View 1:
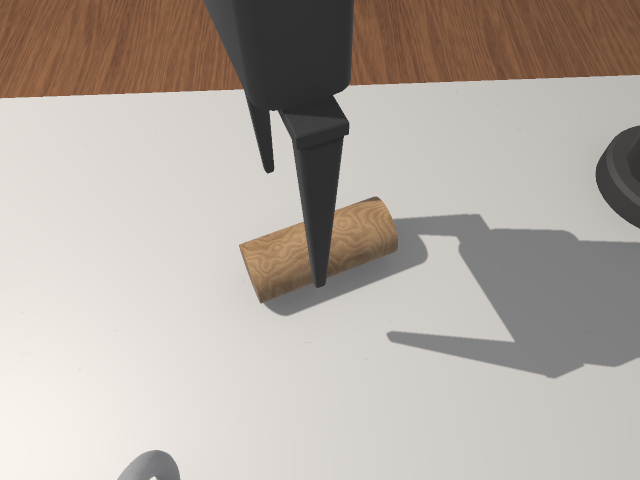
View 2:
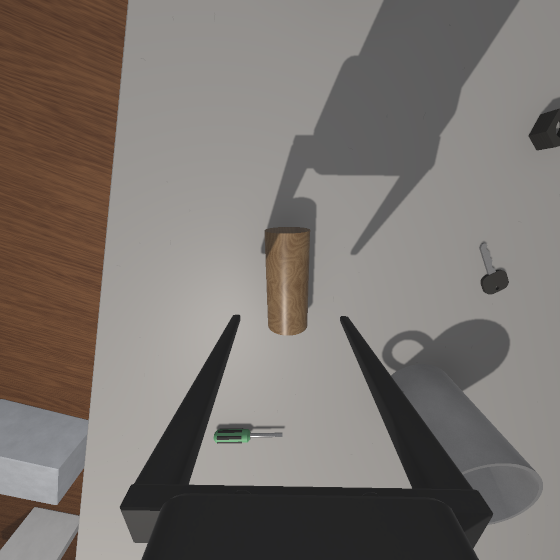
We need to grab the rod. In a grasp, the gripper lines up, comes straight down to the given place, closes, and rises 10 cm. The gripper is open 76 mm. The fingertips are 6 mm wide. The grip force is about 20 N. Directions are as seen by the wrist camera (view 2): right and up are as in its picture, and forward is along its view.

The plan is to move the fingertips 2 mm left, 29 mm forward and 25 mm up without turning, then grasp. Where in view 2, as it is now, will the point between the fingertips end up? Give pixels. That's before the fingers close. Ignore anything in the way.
(286, 284)

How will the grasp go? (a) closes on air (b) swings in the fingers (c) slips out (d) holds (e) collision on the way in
d
